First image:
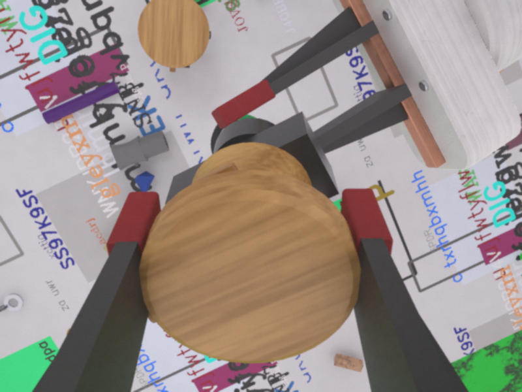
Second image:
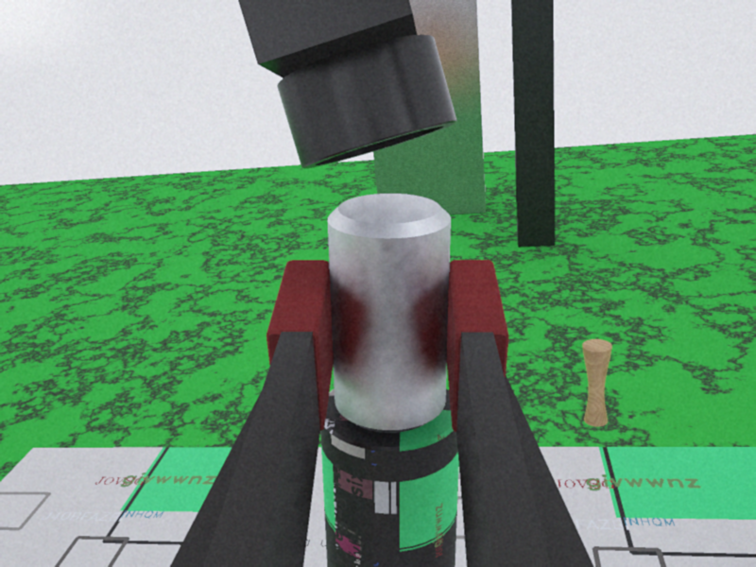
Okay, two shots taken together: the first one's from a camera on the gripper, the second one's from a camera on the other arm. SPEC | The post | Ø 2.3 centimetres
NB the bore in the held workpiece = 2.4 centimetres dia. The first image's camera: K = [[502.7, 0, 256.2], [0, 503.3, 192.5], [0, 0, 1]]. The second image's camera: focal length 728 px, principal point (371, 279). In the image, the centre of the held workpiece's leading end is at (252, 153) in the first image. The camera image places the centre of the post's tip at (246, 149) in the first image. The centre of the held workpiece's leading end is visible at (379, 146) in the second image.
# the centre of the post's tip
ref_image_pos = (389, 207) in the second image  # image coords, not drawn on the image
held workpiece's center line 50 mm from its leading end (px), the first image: (251, 227)
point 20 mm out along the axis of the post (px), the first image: (249, 152)
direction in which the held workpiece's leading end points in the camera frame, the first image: [0.00, -0.49, 0.87]
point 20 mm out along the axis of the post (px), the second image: (388, 98)
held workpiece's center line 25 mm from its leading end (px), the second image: (338, 6)
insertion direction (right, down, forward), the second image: [0.01, 0.92, 0.38]
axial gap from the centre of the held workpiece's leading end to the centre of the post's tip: 12 mm
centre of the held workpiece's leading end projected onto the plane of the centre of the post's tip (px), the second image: (379, 209)
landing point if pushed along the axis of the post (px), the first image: (250, 151)
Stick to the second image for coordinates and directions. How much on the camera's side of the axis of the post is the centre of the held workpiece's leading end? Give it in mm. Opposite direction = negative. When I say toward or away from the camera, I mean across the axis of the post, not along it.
1
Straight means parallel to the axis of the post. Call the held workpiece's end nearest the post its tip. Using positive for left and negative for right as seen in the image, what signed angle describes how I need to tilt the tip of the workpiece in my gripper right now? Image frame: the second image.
15.8°
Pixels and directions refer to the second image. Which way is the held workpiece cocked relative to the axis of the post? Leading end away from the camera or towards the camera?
towards
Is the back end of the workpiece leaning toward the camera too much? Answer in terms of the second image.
No
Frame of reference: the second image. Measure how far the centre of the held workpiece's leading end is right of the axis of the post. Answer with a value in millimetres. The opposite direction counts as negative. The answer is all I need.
-2
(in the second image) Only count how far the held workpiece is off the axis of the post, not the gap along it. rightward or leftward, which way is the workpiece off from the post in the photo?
leftward
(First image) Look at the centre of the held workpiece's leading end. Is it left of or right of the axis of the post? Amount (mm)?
right, 2 mm
